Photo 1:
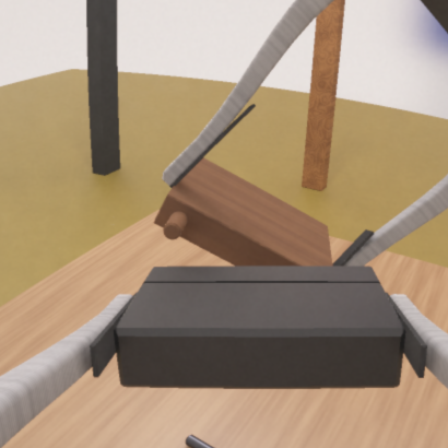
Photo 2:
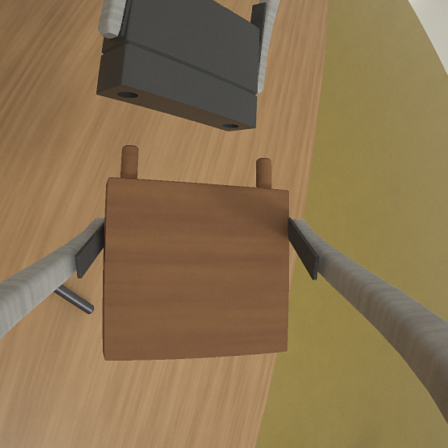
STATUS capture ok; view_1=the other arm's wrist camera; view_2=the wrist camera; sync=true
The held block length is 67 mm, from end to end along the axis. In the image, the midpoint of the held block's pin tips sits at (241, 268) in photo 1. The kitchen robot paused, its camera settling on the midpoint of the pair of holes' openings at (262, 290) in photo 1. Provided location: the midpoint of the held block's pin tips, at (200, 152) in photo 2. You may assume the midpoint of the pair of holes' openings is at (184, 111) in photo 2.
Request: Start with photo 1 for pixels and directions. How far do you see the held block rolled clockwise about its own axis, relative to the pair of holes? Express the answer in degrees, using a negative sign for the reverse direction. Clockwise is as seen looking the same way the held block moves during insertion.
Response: -30
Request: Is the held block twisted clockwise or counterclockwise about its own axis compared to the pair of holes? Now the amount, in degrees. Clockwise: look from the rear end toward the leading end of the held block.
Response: Counterclockwise, 30 degrees
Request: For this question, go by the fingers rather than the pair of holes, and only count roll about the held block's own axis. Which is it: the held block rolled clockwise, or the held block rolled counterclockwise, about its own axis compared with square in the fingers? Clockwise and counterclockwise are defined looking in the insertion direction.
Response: Clockwise
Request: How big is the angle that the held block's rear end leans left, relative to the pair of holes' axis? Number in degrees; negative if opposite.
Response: -2
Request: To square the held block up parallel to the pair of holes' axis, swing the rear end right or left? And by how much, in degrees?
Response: Left, 2 degrees
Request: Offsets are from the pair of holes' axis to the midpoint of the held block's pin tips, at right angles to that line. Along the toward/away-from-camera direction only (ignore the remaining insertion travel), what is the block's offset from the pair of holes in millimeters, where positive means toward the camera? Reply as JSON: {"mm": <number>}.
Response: {"mm": 1.4}
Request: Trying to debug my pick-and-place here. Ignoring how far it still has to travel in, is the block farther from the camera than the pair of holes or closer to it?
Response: Closer
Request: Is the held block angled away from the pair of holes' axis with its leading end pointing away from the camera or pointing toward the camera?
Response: Away
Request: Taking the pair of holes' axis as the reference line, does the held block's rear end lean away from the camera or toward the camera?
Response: Toward
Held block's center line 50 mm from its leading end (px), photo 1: (253, 214)
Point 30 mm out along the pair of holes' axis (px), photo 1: (263, 258)
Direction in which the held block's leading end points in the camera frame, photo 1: [-0.05, 0.47, -0.88]
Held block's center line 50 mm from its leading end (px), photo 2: (197, 303)
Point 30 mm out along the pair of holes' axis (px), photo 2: (178, 201)
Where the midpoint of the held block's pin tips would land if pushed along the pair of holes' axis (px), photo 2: (202, 115)
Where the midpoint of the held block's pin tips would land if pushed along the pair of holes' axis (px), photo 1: (238, 283)
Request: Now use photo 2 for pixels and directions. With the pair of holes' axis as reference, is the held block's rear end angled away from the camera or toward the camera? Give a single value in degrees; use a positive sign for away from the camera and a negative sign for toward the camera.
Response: -6
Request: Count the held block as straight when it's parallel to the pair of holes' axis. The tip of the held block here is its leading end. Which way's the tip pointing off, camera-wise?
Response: Away from the camera.
